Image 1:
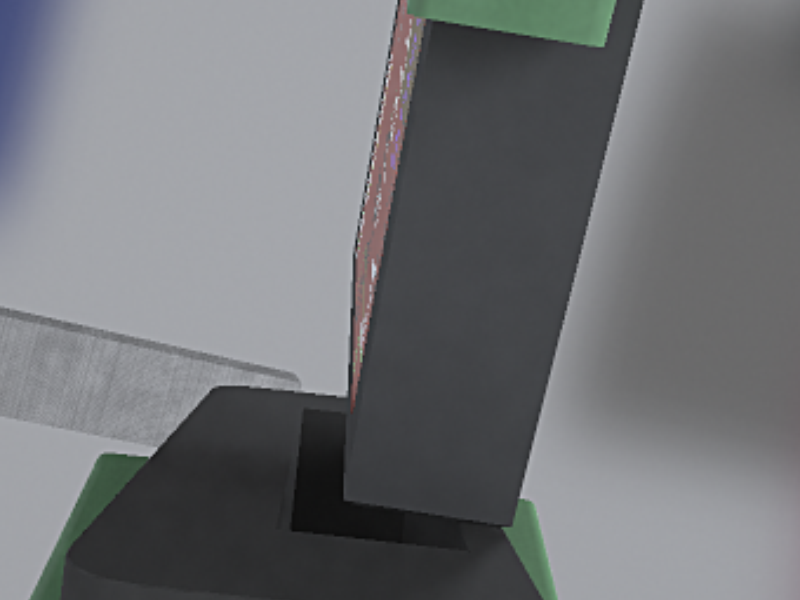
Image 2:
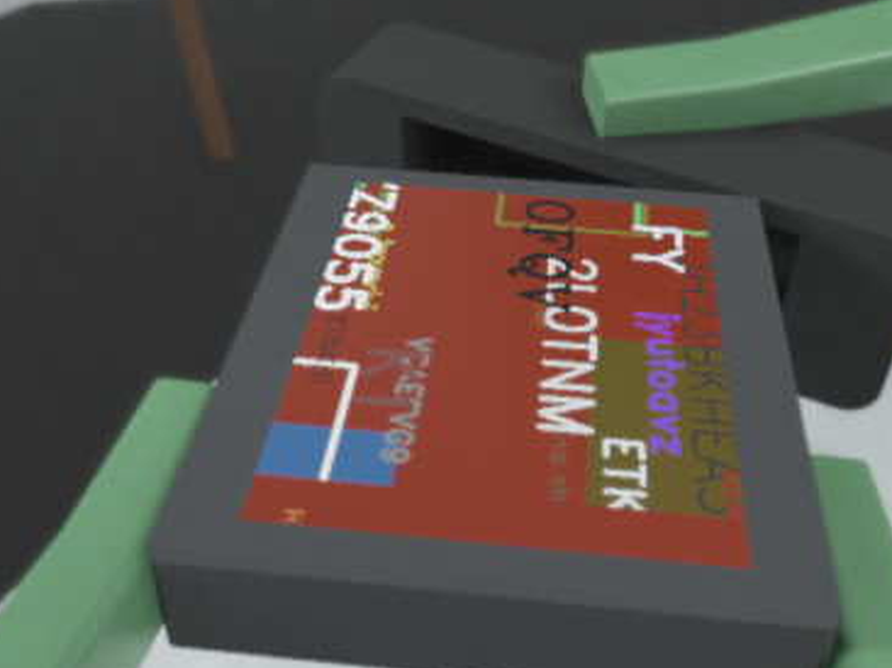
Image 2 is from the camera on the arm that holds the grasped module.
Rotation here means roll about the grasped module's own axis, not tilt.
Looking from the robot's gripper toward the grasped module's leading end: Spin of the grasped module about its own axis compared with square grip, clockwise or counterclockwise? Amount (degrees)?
counterclockwise, 2 degrees
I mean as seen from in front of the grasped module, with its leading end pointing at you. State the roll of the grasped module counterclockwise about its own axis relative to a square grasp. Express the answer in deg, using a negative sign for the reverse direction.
-2
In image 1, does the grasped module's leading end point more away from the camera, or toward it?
away
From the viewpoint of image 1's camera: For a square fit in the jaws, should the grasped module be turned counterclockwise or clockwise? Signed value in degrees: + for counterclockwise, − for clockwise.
-2
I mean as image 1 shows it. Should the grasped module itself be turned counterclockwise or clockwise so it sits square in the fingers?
clockwise
